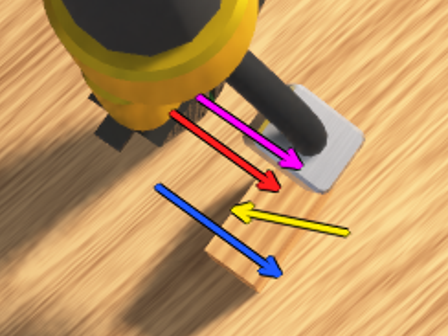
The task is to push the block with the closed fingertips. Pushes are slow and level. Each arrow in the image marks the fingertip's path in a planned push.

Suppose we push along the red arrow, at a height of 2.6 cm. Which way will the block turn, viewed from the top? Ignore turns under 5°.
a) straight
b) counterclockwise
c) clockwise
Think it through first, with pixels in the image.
The push goes from (172, 113) to (276, 187).
In the image, it goes mostly right.
The center of mass is at (270, 220).
The push's line passes above the center of mass.
Pushing right, above the center of mass, turns it clockwise.
Answer: c
